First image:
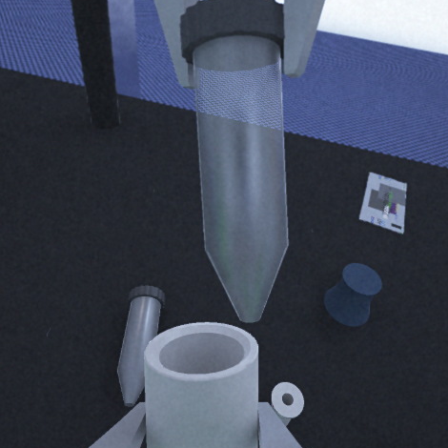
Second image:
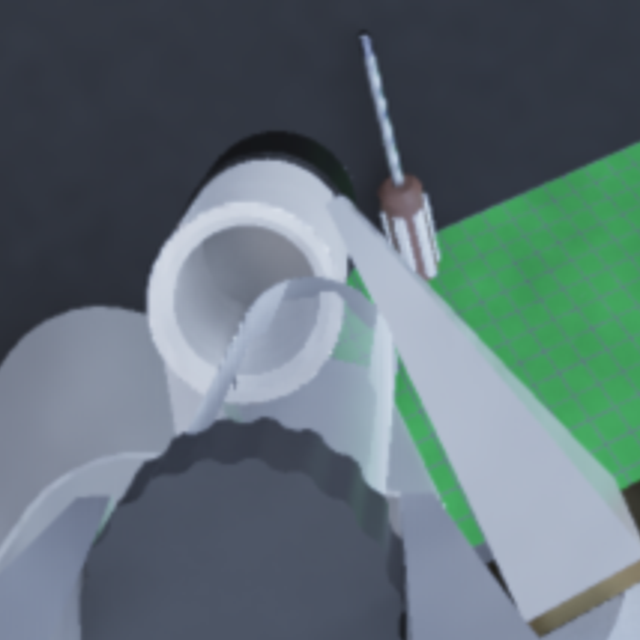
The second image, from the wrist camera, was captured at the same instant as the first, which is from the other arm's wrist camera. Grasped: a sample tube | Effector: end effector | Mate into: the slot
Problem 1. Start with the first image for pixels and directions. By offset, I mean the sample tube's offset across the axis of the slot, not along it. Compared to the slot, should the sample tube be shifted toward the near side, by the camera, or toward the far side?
Toward the far side, 5 mm.

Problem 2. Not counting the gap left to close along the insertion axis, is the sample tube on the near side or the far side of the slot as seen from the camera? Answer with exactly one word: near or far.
near

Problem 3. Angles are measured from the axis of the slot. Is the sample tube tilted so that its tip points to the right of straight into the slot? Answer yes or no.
yes

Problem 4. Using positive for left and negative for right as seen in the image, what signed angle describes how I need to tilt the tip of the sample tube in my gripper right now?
3°

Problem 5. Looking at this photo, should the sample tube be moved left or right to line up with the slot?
It should be moved left.

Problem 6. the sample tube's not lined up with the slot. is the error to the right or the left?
to the right
